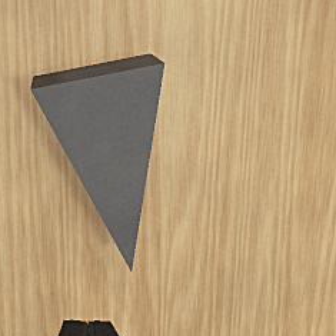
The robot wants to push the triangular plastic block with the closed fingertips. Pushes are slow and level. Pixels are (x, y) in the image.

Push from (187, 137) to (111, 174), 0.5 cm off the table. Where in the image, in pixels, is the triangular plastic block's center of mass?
(105, 136)

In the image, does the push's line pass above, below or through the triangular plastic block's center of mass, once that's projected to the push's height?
Below it

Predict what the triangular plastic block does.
It slides, and turns clockwise by about 30° (seen from above).
